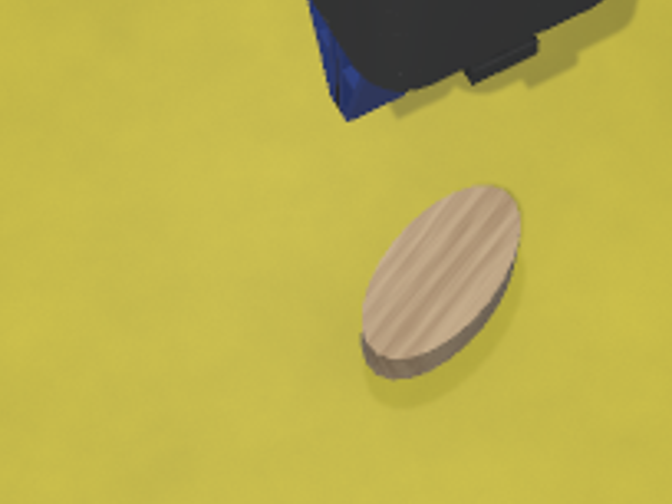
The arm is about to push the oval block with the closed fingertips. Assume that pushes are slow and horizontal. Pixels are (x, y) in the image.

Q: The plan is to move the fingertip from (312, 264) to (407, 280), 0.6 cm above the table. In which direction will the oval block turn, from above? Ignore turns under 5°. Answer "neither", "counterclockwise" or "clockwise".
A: neither

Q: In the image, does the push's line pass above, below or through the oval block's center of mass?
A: Through it

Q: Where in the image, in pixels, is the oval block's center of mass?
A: (440, 282)
